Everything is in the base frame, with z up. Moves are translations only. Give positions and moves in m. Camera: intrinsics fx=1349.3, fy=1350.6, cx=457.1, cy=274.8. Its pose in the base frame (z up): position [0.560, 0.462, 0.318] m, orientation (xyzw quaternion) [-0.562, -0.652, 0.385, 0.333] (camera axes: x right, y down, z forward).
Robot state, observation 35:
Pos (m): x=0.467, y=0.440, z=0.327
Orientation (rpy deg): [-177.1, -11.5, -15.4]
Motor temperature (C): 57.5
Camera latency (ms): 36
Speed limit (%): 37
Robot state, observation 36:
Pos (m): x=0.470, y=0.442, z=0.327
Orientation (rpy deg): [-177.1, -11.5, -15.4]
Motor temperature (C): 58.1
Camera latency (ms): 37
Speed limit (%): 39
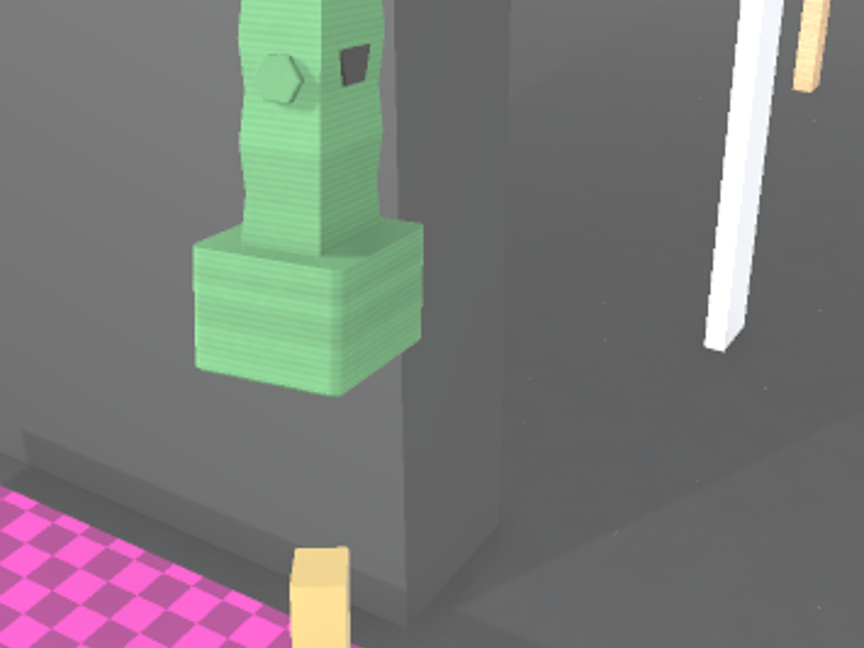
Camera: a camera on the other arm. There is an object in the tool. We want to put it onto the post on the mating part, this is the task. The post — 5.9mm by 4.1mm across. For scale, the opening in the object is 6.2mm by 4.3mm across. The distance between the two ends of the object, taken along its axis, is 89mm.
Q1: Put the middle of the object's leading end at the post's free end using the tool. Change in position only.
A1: x=0.002, y=0.000, z=-0.018
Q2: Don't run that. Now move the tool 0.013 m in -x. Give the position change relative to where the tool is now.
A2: x=-0.013, y=0.000, z=0.000
